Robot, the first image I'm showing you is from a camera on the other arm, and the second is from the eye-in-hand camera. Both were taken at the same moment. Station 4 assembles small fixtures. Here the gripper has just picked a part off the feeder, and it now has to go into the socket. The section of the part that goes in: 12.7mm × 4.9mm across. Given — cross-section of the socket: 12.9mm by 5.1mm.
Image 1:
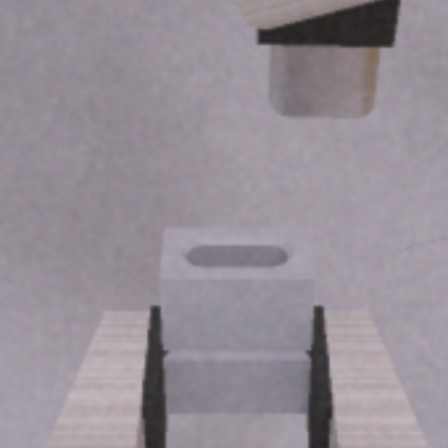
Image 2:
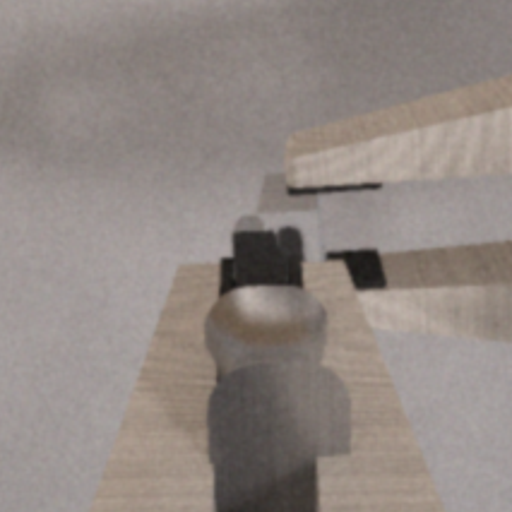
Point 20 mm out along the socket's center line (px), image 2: [283, 308]
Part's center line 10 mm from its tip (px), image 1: [325, 33]
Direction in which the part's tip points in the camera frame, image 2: [-0.05, -0.34, 0.94]
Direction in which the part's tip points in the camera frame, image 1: [0.02, 0.72, 0.70]
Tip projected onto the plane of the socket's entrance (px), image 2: [259, 209]
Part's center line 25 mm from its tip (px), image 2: [260, 319]
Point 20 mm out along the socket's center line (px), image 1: [237, 109]
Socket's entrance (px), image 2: [289, 259]
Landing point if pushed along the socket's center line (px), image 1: [315, 230]
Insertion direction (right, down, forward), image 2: [0.11, -0.34, 0.93]
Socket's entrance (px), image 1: [237, 252]
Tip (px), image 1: [322, 105]
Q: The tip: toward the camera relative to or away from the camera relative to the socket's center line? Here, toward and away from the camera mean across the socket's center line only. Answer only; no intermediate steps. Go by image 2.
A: Toward
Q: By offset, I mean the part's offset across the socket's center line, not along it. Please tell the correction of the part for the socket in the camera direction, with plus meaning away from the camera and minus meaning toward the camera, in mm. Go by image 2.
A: +9 mm
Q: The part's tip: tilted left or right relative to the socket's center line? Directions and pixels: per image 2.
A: Left
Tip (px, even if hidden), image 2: [249, 248]
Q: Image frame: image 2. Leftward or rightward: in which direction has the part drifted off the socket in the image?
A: Leftward
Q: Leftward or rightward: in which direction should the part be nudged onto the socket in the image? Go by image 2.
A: Rightward
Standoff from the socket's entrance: 18 mm
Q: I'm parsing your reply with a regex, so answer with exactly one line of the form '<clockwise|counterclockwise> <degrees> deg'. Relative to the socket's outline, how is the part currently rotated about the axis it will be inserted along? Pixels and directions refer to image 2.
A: clockwise 4 deg
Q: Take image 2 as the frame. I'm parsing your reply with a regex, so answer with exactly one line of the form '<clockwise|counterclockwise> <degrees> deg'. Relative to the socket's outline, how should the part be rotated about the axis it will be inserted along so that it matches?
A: counterclockwise 4 deg
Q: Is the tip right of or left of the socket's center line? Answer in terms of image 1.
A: Right
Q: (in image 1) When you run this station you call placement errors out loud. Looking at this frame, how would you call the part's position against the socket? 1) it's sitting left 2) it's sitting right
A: 2
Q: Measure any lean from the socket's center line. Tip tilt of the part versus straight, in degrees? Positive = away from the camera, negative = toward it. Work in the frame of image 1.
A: +9°
